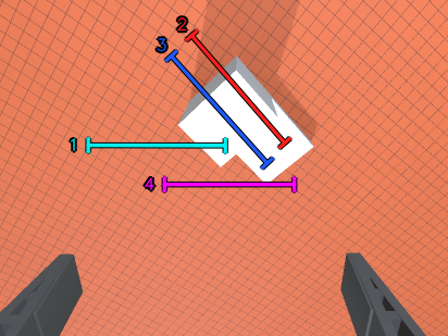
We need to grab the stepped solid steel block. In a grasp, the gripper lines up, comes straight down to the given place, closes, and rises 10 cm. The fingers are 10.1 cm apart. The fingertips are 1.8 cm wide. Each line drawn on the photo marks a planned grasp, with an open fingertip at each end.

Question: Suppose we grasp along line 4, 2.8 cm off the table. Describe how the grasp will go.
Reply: The fingers miss it, and close on air.
